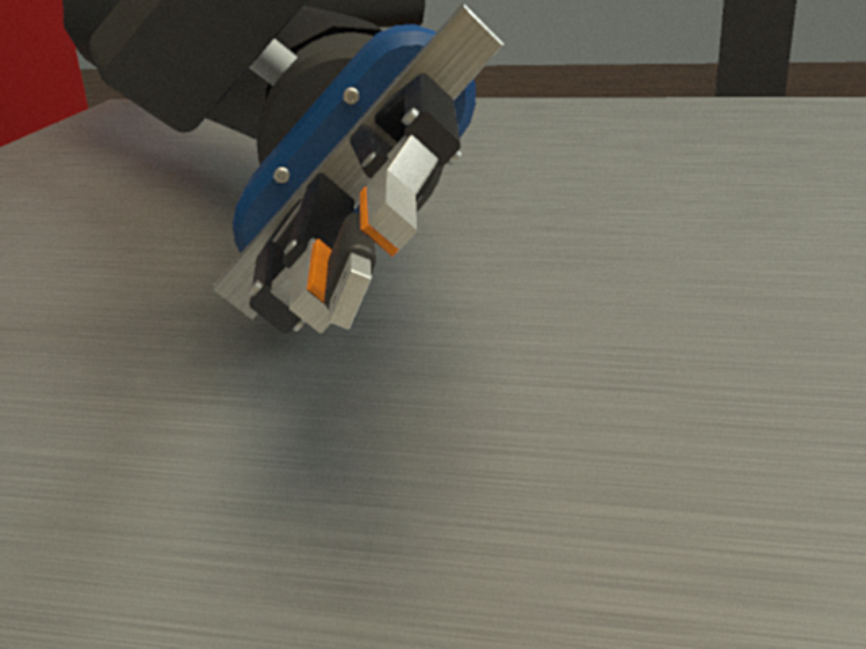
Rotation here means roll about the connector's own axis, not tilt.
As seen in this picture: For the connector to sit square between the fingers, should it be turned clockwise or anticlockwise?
Clockwise
